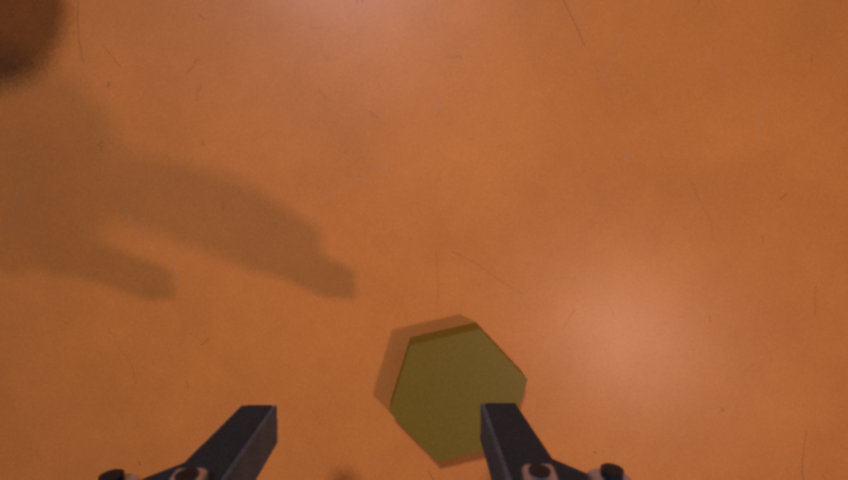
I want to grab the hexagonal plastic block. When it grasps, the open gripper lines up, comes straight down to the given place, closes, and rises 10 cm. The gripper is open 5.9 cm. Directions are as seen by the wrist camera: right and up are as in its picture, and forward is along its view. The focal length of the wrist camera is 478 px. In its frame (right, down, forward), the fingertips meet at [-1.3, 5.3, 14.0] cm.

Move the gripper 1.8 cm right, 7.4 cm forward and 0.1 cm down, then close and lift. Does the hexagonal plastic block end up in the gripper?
No

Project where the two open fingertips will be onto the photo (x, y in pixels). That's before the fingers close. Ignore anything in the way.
[369, 362] and [501, 361]
